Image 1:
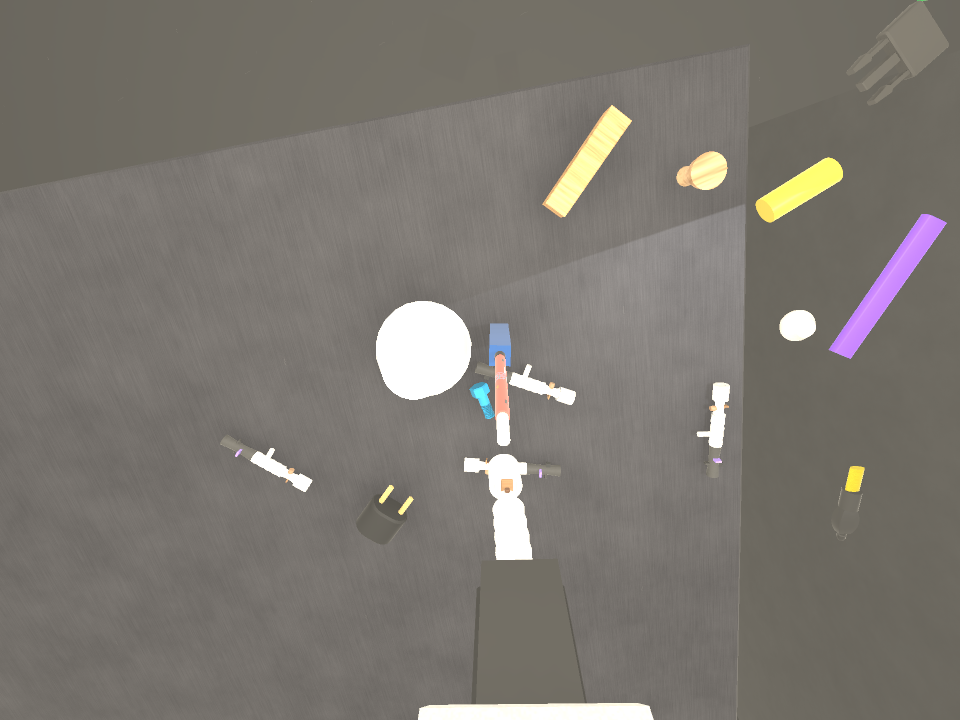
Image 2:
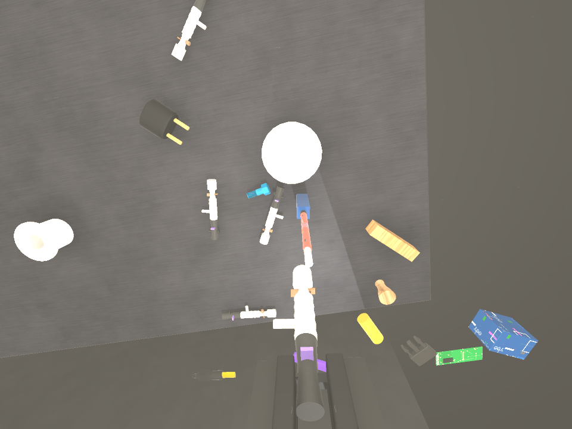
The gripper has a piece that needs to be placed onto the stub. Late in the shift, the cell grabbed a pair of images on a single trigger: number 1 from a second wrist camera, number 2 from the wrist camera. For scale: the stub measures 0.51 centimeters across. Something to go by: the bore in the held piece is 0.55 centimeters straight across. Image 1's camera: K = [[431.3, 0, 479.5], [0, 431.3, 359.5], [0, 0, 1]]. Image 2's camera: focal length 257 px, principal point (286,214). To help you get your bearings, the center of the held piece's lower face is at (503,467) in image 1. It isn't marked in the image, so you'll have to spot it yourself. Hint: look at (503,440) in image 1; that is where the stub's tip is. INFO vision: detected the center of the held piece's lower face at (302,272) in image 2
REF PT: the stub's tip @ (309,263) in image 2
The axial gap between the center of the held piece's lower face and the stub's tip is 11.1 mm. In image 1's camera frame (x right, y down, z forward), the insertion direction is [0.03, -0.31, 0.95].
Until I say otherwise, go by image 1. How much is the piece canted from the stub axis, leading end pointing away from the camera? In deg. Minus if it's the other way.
0

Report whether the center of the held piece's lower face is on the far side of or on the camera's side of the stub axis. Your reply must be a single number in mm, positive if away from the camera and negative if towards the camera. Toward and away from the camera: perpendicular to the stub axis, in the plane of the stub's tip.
+4.7

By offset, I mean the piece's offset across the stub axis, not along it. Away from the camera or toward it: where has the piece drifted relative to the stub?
Away from it

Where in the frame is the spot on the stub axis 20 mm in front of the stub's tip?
(504,468)

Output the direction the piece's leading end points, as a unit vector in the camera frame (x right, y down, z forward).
[-0.01, -0.30, 0.95]

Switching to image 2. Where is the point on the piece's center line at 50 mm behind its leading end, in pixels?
(305,339)

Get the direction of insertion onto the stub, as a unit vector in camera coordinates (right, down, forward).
[0.03, -0.31, 0.95]

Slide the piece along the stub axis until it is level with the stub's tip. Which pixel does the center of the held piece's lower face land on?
(301,263)

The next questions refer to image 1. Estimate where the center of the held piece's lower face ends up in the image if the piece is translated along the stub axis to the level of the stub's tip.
(502,451)
